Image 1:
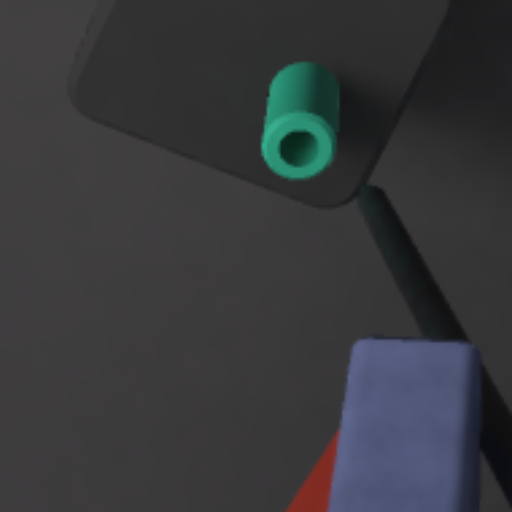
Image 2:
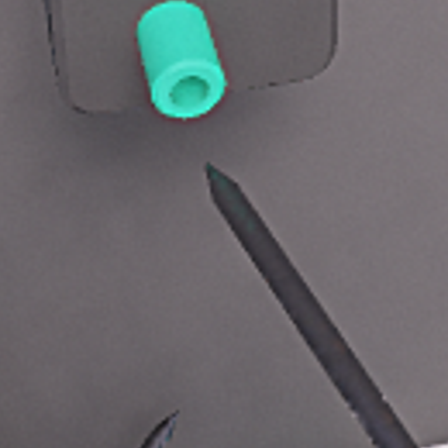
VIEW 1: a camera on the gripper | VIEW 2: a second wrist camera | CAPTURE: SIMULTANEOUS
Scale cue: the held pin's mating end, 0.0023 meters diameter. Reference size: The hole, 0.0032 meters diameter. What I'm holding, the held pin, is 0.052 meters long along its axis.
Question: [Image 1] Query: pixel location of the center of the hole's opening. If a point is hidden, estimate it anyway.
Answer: (299, 148)

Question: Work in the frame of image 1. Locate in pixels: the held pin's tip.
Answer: (363, 185)

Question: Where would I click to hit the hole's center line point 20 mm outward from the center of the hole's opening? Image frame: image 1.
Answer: (283, 304)

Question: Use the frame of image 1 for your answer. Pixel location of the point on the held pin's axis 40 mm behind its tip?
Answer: (499, 437)

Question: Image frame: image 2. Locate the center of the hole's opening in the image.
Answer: (189, 92)

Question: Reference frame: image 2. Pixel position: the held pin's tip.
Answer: (206, 164)

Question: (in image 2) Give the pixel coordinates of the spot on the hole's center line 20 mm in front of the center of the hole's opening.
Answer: (240, 269)

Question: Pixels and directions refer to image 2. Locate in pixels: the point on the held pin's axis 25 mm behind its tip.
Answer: (364, 398)

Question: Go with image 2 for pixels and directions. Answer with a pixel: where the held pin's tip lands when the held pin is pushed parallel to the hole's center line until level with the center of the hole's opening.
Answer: (199, 141)

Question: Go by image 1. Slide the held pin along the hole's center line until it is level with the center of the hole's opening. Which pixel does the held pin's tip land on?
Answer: (363, 165)

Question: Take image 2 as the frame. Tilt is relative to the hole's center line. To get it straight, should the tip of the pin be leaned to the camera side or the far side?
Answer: Lean it 8° to the far side.

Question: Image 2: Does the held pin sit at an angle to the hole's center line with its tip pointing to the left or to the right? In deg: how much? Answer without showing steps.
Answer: Left, 14°

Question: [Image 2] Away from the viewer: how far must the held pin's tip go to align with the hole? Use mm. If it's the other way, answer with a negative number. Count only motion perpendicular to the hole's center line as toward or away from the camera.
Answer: -5.4

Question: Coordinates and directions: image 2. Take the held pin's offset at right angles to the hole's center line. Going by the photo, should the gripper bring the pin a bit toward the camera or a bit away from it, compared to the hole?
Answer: A bit toward the camera, 5.4 mm.

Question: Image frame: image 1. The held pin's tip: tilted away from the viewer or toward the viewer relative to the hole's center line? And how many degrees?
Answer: Away, 12°

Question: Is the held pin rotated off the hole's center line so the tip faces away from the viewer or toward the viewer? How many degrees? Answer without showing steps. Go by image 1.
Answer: Away, 12°
